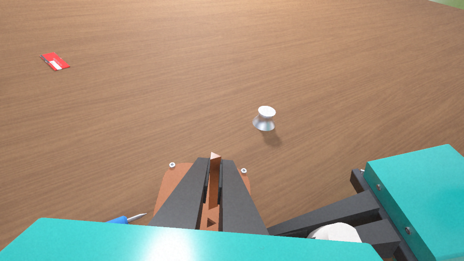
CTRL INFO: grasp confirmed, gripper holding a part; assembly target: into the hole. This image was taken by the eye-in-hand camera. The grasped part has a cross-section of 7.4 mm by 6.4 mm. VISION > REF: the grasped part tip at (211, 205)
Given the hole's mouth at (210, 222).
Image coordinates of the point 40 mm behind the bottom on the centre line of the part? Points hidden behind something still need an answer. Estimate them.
(214, 162)
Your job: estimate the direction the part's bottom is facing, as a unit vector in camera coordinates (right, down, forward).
[-0.07, 0.85, 0.53]
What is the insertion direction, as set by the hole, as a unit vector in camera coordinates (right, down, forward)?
[-0.09, 0.74, 0.66]
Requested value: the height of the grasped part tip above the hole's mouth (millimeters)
22.2 mm
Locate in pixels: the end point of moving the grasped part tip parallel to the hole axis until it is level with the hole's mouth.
(210, 221)
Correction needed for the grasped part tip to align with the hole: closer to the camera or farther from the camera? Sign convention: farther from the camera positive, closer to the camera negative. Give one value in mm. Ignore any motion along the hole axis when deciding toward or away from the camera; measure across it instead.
-1.1
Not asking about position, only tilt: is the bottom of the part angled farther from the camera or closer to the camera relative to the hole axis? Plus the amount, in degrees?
Closer, 9 degrees
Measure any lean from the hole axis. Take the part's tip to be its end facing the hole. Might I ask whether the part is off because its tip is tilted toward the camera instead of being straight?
Yes
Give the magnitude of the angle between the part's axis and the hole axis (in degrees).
10 degrees
